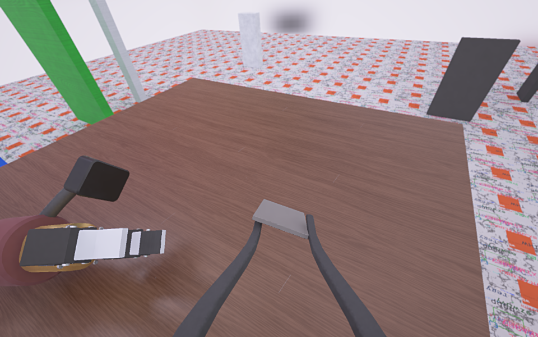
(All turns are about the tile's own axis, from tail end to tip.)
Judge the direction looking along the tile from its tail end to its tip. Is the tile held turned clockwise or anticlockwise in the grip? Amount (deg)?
17° clockwise
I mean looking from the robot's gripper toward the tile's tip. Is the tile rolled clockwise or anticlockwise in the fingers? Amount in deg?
17° clockwise
